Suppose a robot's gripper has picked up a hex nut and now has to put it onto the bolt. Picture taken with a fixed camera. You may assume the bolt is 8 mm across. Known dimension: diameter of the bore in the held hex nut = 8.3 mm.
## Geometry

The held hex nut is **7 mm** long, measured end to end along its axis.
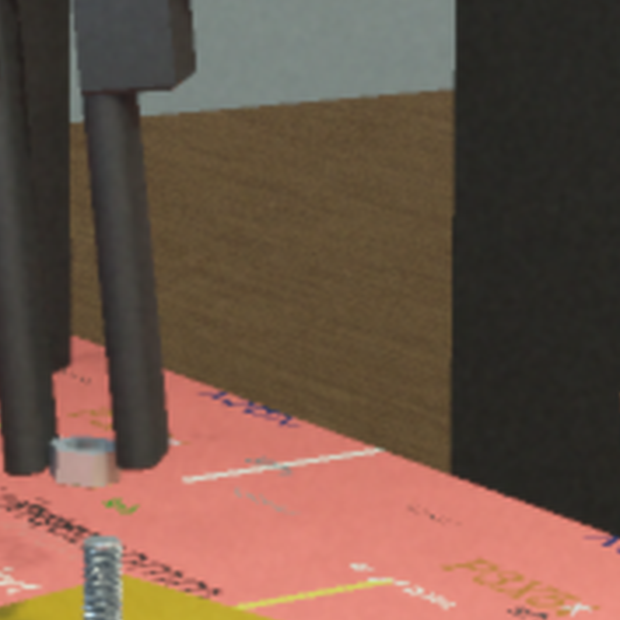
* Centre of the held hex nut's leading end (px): (84, 478)
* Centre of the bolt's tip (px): (102, 540)
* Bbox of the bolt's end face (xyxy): [82, 535, 121, 545]
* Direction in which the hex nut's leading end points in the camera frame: [-0.05, 0.98, 0.17]
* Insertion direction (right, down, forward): [0.00, 0.99, 0.16]
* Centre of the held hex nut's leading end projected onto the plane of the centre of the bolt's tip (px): (85, 542)
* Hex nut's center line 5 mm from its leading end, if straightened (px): (84, 453)
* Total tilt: 3 degrees
